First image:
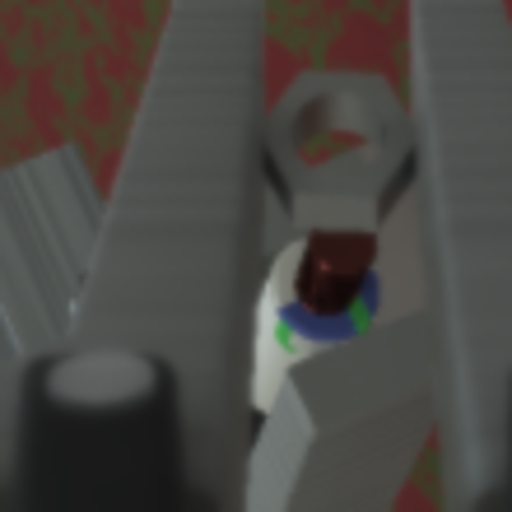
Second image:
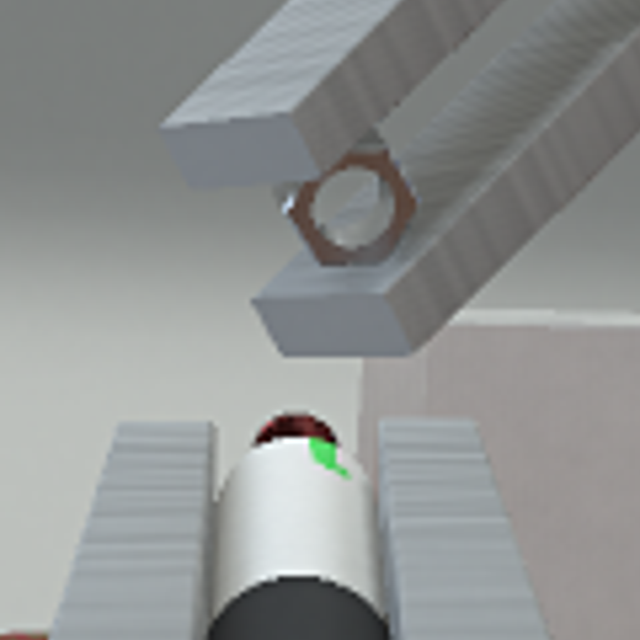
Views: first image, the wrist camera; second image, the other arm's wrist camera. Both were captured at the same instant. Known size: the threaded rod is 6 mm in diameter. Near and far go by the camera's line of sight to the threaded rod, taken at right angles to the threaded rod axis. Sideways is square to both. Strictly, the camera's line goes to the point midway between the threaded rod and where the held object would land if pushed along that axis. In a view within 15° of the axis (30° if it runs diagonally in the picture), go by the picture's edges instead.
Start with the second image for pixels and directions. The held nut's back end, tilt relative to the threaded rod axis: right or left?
left

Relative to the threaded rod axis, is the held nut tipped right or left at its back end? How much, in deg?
left, 10 deg

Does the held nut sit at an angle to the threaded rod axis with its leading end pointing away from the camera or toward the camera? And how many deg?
away, 5 deg

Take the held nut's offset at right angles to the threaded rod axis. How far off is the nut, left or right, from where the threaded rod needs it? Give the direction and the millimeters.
5 mm right

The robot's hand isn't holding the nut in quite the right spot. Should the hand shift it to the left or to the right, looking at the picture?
It should shift it to the left.

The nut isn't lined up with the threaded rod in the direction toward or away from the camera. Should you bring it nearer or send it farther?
Farther

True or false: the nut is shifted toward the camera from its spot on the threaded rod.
True
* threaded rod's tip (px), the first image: [344, 241]
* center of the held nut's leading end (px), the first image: [339, 170]
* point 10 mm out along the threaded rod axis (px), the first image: [363, 197]
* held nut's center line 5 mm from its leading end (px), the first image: [338, 133]
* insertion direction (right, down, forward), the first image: [-0.10, 0.50, 0.86]
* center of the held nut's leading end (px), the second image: [353, 207]
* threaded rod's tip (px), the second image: [296, 453]
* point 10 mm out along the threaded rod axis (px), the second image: [296, 407]
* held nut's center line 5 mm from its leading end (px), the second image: [340, 188]
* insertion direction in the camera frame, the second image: [-0.03, 0.25, -0.97]
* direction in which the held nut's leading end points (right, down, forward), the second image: [0.15, 0.33, -0.93]
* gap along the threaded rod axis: 3.4 cm
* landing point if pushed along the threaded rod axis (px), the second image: [366, 327]
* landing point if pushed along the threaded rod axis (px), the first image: [277, 329]
